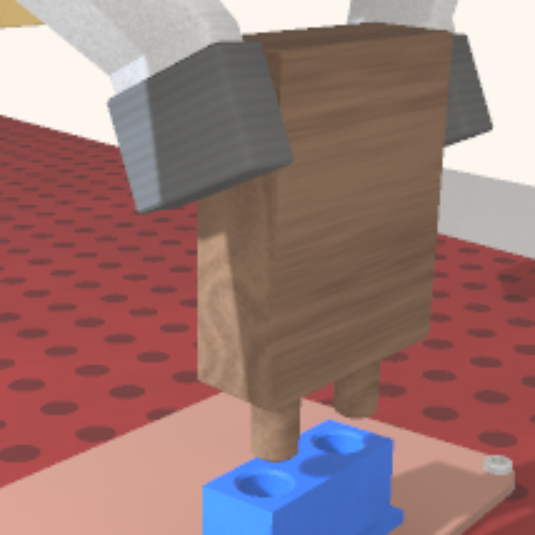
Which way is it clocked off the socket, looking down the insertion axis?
Clockwise

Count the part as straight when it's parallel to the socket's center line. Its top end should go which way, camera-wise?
Away from the camera.

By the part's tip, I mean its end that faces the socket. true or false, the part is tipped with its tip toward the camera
false

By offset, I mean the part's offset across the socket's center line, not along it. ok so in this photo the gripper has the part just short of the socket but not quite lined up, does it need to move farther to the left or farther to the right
farther to the left

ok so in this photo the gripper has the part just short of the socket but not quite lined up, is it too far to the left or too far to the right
too far to the right

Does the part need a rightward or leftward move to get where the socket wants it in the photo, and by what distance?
Leftward, 2.3 mm
